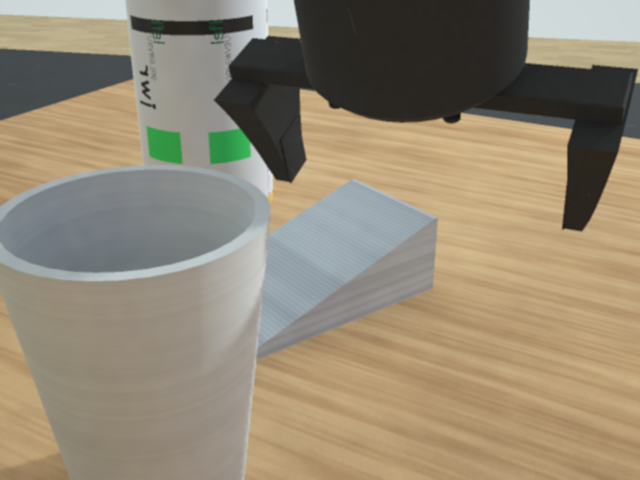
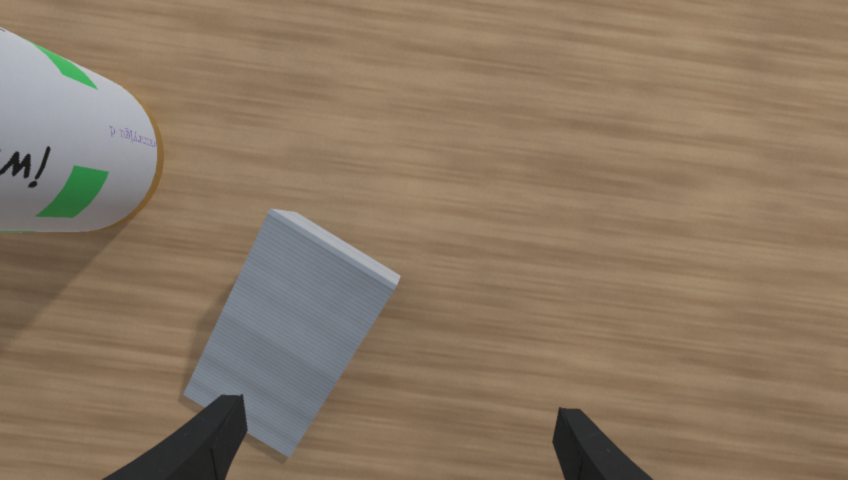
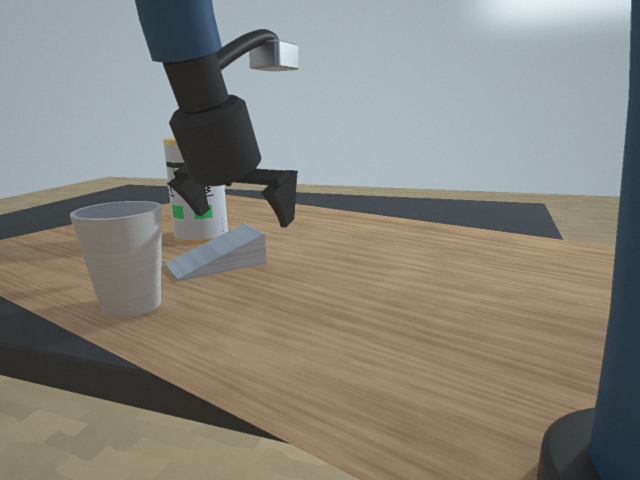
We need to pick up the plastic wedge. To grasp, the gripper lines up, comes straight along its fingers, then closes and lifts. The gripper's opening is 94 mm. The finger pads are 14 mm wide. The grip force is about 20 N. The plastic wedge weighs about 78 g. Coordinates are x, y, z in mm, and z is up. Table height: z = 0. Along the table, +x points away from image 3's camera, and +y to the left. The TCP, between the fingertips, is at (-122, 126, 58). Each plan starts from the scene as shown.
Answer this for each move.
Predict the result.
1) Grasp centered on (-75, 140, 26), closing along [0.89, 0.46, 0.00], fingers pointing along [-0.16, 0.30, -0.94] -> It's held firmly, and lifts cleanly.
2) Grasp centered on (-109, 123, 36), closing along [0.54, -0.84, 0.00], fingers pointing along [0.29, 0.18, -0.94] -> The fingers miss it, and close on air.
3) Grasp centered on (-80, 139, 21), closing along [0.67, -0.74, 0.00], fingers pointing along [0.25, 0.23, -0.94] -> It slips out of the fingers as they lift.
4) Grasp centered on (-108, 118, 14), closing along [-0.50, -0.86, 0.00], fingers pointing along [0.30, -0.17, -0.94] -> A finger hits the plastic wedge on the way in.
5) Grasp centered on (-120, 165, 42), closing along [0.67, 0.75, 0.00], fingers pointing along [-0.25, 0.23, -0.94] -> The fingers miss it, and close on air.
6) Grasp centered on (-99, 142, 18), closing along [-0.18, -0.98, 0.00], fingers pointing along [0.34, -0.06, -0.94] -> It slips out of the fingers as they lift.
